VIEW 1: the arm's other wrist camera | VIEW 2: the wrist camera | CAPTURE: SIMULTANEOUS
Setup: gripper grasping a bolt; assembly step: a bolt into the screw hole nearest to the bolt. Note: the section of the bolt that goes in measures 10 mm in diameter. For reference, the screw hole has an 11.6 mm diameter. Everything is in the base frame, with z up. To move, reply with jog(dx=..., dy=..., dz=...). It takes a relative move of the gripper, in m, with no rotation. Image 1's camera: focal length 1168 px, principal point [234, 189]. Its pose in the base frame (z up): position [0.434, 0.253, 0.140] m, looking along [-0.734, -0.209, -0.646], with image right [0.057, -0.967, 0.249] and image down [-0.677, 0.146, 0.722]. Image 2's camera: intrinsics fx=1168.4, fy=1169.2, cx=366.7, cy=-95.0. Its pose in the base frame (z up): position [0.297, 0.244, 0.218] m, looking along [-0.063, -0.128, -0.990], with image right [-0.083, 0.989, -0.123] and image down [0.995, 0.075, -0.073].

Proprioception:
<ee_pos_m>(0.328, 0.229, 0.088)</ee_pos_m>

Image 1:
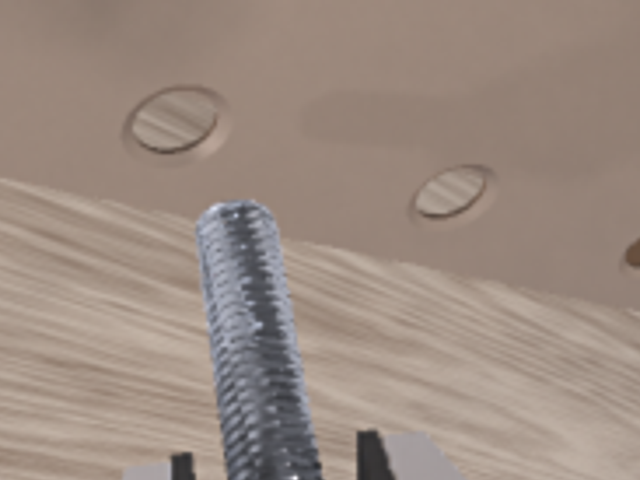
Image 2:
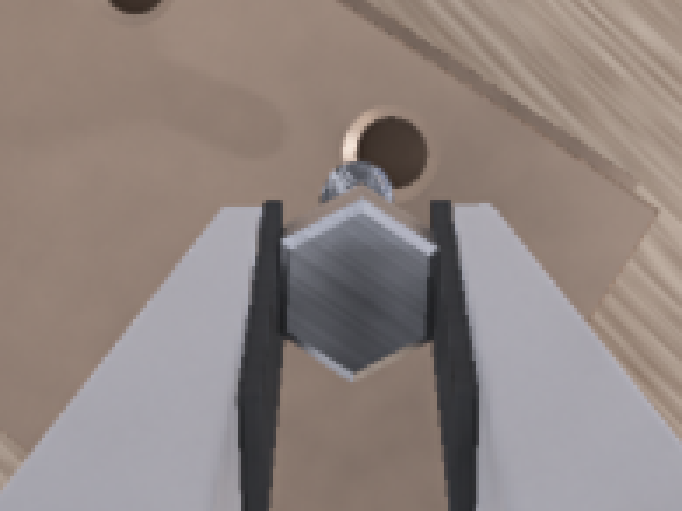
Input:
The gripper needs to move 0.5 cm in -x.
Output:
jog(dx=-0.005, dy=0.000, dz=0.000)
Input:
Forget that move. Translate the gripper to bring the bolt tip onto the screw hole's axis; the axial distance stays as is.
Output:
jog(dx=-0.003, dy=0.002, dz=0.000)
